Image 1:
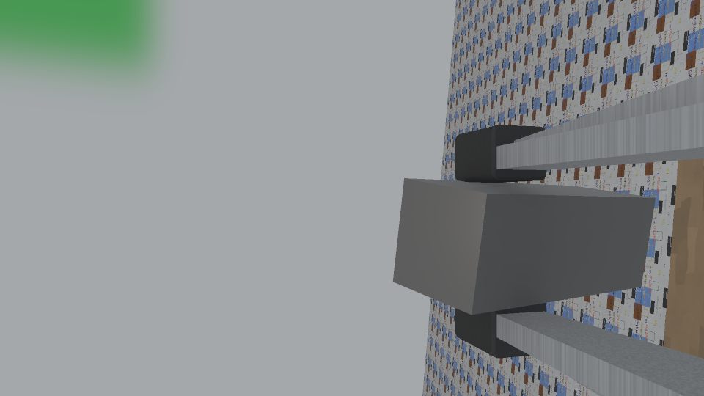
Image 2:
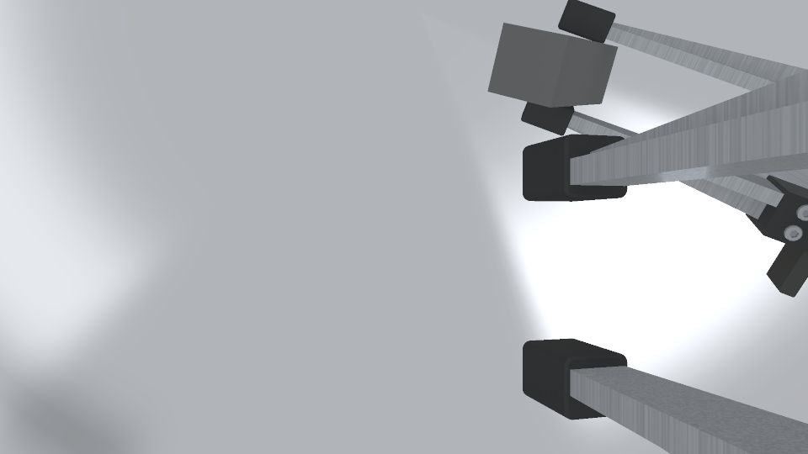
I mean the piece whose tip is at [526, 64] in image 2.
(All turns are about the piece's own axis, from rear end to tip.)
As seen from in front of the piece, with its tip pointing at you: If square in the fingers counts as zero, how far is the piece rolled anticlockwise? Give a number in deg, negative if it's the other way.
9
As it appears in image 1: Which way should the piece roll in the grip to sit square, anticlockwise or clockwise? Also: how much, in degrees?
9 deg anticlockwise
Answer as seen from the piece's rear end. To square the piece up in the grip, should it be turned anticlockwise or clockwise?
anticlockwise
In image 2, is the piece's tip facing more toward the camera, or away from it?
toward
